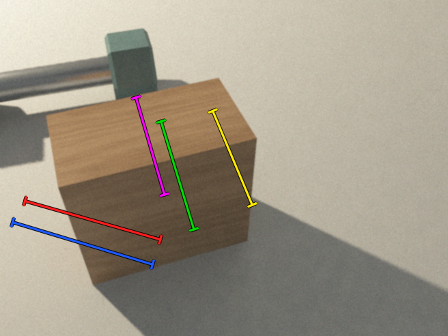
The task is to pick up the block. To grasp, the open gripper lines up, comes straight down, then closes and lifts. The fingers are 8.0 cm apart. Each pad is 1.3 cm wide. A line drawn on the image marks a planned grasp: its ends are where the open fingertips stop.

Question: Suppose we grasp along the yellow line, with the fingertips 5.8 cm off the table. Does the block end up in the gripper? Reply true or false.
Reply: true
